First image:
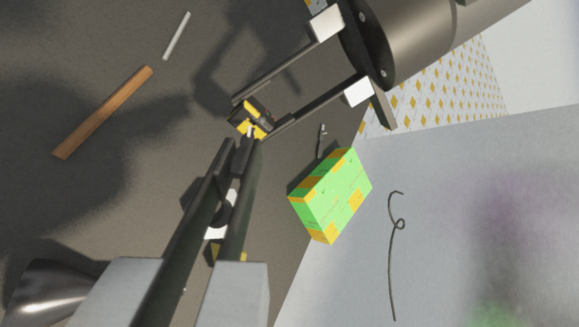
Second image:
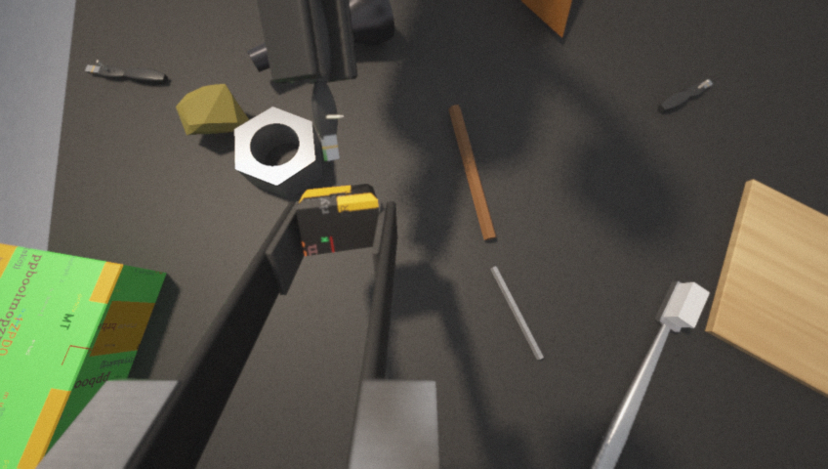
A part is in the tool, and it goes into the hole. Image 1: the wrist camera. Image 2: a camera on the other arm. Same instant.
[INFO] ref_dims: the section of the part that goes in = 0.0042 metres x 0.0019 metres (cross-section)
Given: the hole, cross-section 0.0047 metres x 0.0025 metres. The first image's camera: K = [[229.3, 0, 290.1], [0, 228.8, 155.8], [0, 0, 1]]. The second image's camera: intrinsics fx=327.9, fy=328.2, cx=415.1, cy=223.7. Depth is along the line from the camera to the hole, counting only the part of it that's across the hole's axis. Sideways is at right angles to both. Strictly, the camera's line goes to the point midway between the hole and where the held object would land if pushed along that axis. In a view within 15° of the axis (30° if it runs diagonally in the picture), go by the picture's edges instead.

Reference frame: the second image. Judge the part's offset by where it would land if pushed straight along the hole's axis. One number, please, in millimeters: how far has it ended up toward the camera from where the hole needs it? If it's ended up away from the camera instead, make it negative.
+3 mm
